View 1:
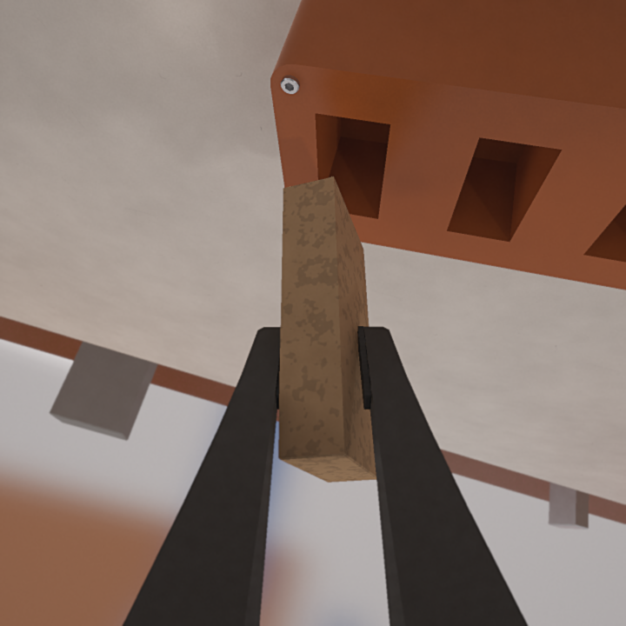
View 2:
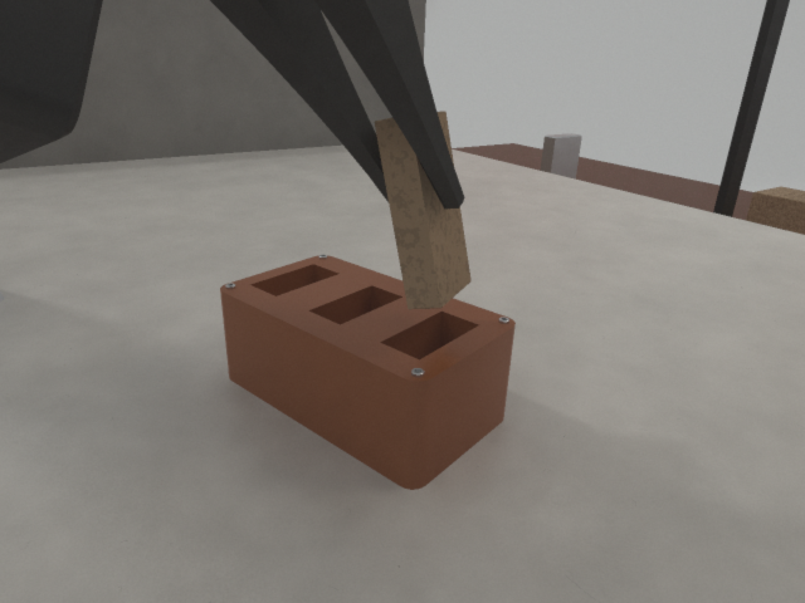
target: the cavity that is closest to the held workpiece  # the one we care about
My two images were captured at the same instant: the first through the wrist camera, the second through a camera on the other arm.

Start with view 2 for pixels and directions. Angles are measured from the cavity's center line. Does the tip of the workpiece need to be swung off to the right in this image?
No.
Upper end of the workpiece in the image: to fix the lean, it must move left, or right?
right
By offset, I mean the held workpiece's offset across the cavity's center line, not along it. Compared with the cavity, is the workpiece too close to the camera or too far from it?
Too close
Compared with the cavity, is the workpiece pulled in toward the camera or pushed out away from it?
Pulled in
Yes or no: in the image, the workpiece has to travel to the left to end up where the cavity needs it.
Yes
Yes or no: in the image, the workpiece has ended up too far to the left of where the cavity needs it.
No
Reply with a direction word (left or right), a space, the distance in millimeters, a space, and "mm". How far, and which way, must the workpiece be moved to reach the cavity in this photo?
left 3.0 mm
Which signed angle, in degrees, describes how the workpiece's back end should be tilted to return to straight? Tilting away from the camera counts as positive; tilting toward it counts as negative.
-8°
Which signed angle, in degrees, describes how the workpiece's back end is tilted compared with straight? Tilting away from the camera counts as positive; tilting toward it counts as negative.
+8°
